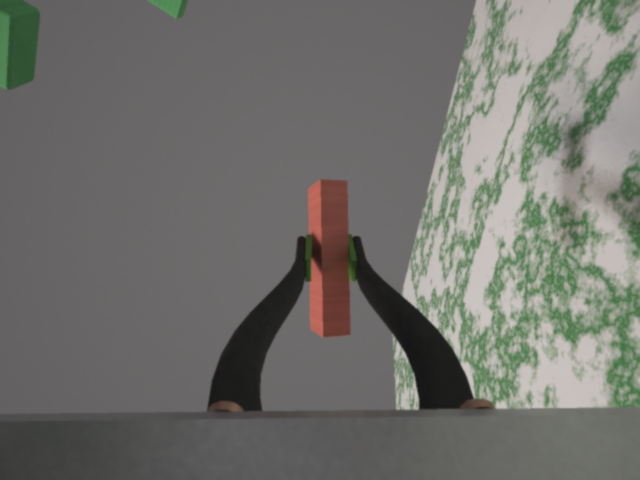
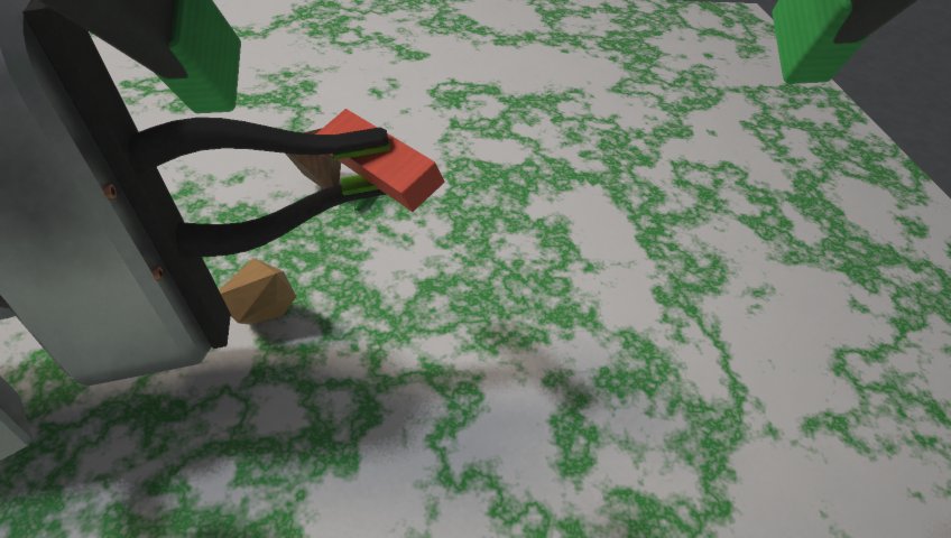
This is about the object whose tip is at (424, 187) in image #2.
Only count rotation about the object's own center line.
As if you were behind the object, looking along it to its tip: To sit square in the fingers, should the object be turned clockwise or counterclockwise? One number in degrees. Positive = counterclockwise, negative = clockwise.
17
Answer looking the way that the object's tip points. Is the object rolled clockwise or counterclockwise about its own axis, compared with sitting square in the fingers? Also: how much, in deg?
clockwise, 17°
